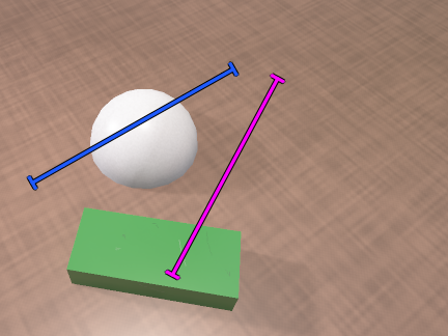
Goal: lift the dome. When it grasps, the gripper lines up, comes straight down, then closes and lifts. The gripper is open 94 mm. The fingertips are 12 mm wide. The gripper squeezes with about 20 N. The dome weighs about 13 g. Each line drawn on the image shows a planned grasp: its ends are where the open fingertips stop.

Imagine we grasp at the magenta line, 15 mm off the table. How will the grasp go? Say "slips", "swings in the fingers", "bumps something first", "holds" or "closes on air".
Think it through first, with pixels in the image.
Open fingertips: [172, 274] and [277, 78]
Way in: clear.
Between the pads: nothing. They close 16 mm to the side of it.
Answer: closes on air
